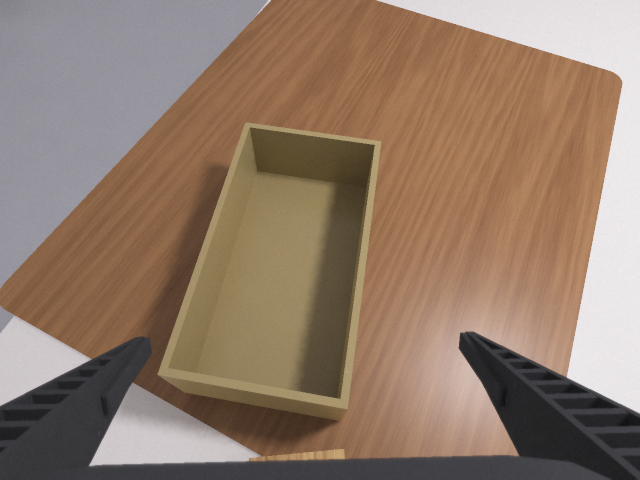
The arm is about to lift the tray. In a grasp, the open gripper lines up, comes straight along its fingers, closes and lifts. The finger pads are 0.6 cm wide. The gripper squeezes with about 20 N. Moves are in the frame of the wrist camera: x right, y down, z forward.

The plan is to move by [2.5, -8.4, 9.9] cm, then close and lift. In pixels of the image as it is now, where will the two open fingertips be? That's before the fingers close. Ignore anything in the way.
[269, 147] and [444, 146]

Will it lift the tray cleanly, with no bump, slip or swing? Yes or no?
No

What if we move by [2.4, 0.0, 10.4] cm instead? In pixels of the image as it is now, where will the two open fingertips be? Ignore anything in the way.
[269, 298] and [441, 296]
